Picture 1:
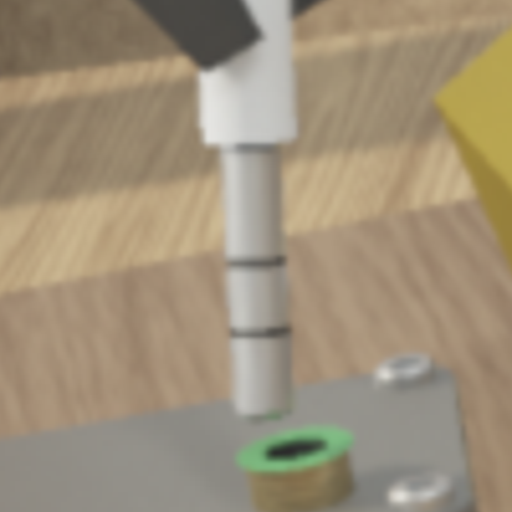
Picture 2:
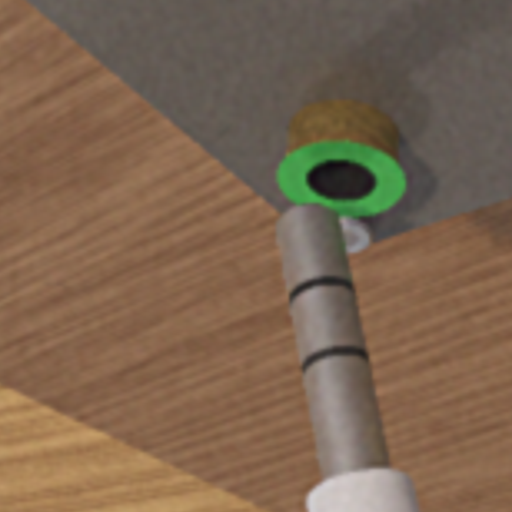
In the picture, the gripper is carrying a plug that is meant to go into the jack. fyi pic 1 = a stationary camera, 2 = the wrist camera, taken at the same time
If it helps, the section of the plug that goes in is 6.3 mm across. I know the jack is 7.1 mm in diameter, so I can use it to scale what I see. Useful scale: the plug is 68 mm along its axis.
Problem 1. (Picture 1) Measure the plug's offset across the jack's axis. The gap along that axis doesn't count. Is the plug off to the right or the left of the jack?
It's off to the left.
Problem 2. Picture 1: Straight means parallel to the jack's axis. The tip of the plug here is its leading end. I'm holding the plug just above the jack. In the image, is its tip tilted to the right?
No
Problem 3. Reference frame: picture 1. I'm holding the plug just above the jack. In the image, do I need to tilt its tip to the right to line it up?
Yes
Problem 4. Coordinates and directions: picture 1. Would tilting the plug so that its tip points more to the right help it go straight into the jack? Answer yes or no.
yes
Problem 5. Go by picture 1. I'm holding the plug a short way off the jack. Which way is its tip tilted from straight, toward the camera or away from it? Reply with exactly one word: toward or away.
toward
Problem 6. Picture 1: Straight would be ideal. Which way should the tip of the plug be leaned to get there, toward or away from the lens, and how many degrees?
Away from the lens, 10°
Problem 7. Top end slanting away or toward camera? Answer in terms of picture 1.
away
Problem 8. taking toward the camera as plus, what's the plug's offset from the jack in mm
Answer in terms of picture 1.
+2 mm
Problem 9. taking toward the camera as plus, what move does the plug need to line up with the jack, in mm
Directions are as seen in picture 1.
-2 mm
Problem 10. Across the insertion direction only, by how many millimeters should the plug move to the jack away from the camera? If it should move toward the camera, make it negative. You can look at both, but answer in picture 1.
+2 mm
